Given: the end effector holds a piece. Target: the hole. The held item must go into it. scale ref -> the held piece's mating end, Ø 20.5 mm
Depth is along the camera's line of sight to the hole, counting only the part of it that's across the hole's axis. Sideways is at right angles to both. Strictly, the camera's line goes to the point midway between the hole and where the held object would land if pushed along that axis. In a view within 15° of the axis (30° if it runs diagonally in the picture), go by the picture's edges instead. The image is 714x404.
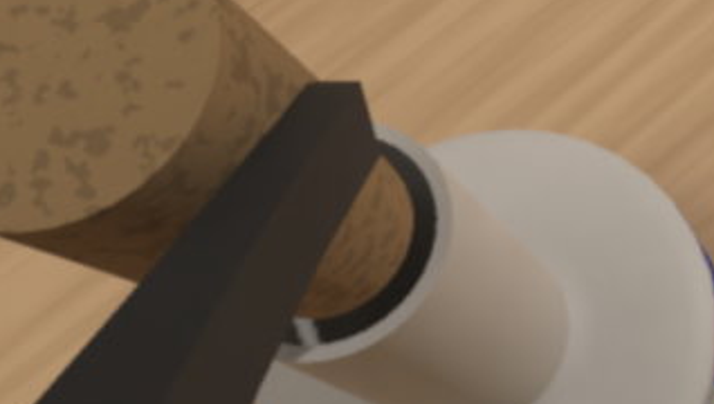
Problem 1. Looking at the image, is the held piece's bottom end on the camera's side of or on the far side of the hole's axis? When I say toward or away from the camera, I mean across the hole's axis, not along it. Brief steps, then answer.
Tip at [325, 231], hole at [327, 236]
Gap along the axis ≈ 2.8 mm
Pushed straight in, it lands at [338, 240]
Its miss has a component of 11.0 px towards the camera
Scale that way ≈ 9.46 px/mm
Offset = 11.0 / 9.46 = 1.2 mm
Answer: camera's side
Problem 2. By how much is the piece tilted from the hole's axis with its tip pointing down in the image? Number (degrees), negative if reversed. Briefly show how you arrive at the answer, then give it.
Tip at [325, 231]
30 mm back along its center line: [138, 121]
If it were straight, that would be at [142, 106]
The difference has a component of 14.1 px down in the image
At about 14.81 px/mm, that's 14.1 / 14.81 = 1.0 mm
Its back end leans asin(1.0 / 30) = 2° that way, so its tip points up in the image
Answer: -2
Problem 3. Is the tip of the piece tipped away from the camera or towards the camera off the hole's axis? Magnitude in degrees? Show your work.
If it were straight, the piece would be seen about 31° from end-on
It's seen about 30° from end-on
Its back end leans 31 - 30 = 1° towards the camera, so its tip points away from the camera
Answer: 1° away
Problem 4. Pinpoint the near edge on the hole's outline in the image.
[410, 293]
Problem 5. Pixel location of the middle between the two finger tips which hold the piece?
[191, 113]
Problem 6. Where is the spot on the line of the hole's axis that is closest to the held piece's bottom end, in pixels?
[314, 227]
